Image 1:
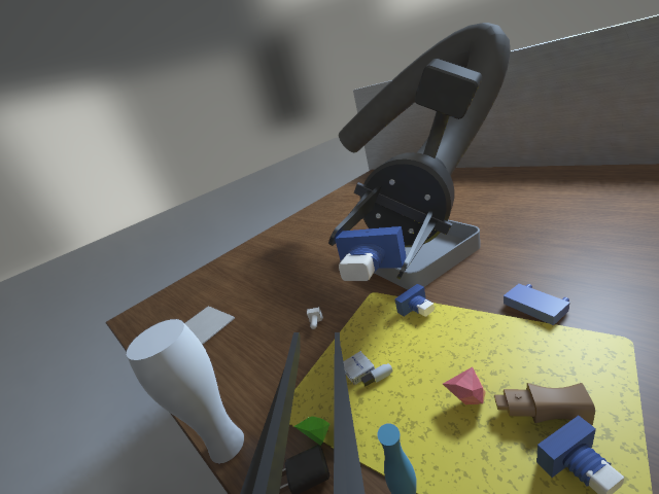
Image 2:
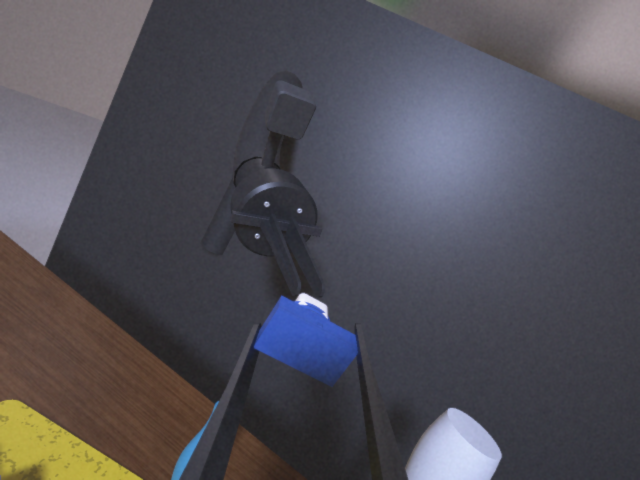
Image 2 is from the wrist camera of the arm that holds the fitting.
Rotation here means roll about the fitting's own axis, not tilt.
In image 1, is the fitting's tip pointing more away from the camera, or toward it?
toward
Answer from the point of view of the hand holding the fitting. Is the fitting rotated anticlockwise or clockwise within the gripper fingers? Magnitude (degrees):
clockwise, 32°
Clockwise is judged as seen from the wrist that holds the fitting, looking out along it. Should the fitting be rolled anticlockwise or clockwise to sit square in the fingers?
anticlockwise
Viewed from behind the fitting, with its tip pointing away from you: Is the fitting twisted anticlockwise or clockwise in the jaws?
clockwise
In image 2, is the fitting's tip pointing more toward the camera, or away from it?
away
